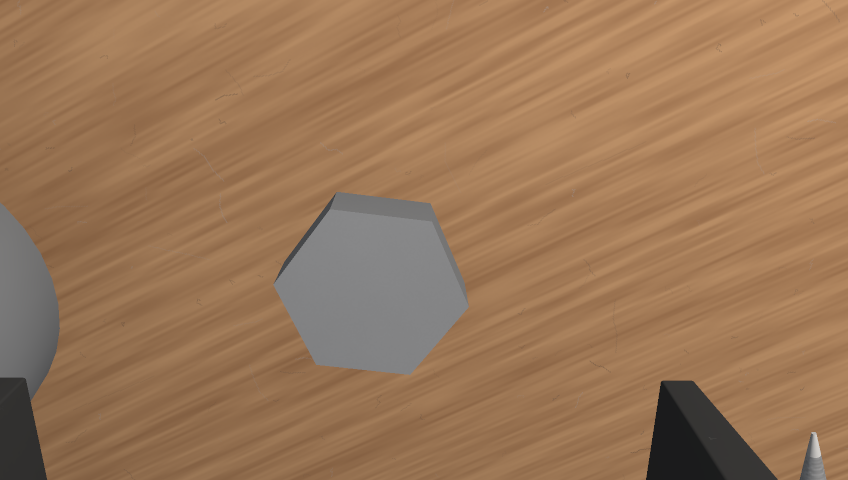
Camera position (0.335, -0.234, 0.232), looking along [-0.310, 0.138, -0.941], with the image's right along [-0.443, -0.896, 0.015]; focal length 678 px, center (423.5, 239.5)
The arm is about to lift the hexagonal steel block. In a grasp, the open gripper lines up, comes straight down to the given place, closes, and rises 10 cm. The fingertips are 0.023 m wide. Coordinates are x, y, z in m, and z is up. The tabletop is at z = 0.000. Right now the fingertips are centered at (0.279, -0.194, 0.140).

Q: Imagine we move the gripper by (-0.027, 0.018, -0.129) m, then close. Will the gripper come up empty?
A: No.
